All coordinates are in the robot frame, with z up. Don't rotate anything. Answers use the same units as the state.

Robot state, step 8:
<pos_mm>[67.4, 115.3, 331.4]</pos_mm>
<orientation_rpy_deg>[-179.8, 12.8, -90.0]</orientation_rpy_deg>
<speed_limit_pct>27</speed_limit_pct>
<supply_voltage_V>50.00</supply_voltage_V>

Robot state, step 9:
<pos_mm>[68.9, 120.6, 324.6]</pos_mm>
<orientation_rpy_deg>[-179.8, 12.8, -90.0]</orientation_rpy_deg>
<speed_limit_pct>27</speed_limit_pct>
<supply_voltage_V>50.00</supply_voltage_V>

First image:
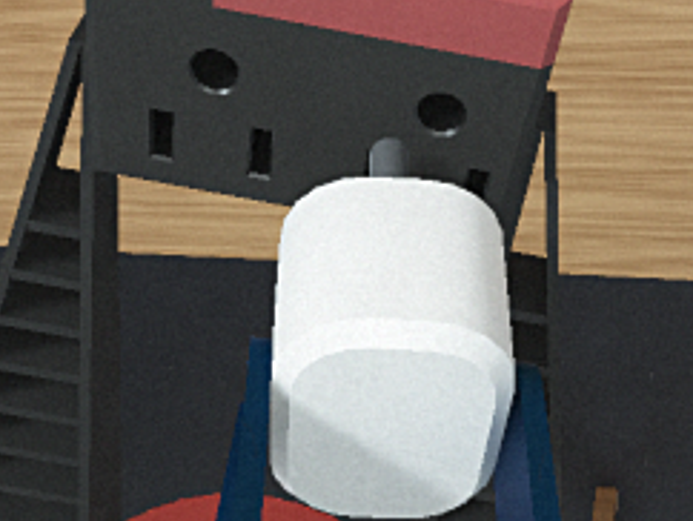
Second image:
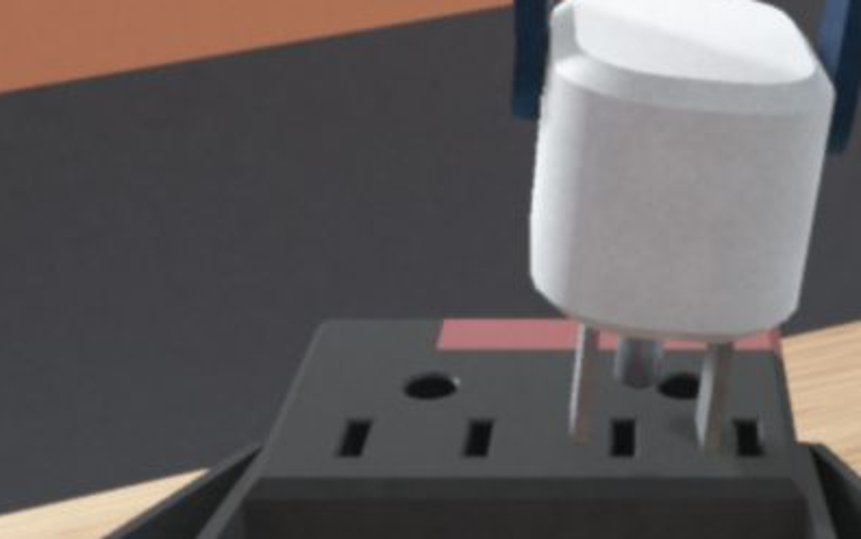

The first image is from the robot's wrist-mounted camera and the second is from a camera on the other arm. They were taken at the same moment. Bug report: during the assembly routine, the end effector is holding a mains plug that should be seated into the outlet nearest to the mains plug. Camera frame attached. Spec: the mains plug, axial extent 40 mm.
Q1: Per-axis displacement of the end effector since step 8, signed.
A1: [1.5, 5.3, -6.8]

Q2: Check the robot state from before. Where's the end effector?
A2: [68.9, 120.6, 324.6]

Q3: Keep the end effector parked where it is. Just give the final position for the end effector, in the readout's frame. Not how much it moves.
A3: [68.9, 120.6, 324.6]

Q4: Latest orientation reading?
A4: [-179.8, 12.8, -90.0]
